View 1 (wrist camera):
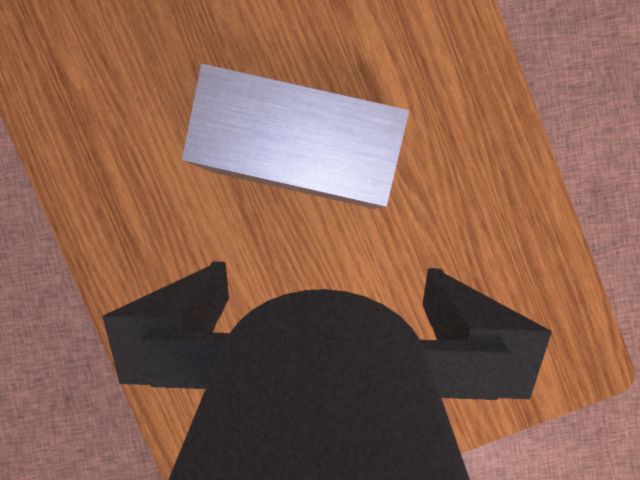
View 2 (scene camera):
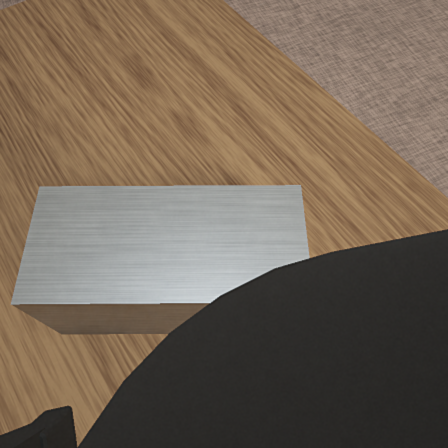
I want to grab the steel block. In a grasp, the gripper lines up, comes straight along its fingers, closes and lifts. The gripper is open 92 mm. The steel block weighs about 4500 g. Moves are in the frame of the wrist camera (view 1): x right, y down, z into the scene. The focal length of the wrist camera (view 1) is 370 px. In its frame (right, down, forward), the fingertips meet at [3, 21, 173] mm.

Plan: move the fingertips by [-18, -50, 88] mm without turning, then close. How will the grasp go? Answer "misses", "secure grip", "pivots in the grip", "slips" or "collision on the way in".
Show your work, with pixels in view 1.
Open fingertips: [232, 196] and [363, 200]
Their height above the table: 49 mm
Way in: a finger hits the steel block at [374, 203].
Answer: collision on the way in
